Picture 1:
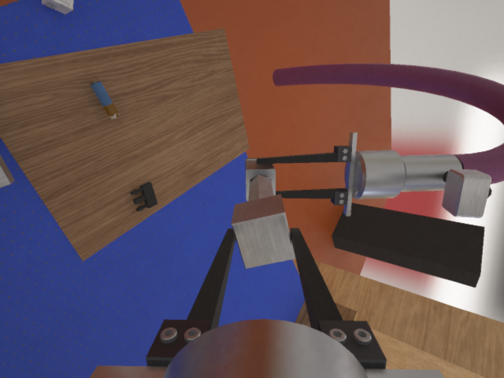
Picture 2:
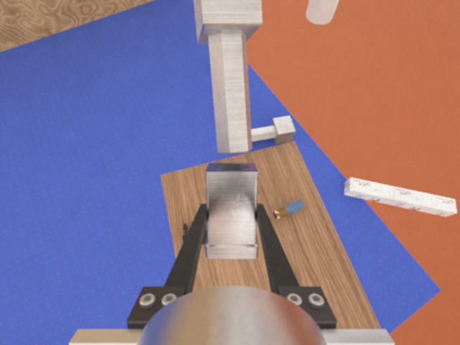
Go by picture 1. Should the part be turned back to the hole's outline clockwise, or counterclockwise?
clockwise

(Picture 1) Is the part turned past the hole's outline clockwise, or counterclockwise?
counterclockwise

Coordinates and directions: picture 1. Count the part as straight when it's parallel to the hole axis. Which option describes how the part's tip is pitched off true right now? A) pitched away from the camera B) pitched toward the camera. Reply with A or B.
B

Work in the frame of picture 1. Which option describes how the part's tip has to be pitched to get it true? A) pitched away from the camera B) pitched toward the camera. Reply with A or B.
A

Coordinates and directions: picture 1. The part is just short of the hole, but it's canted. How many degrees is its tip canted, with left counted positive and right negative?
-1.9°

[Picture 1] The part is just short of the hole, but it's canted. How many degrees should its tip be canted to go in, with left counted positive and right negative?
+1.9°

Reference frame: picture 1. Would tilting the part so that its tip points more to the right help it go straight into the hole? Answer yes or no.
no

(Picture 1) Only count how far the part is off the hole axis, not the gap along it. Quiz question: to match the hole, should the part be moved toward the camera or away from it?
Away from it

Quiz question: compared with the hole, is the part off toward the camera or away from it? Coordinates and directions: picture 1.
Toward it
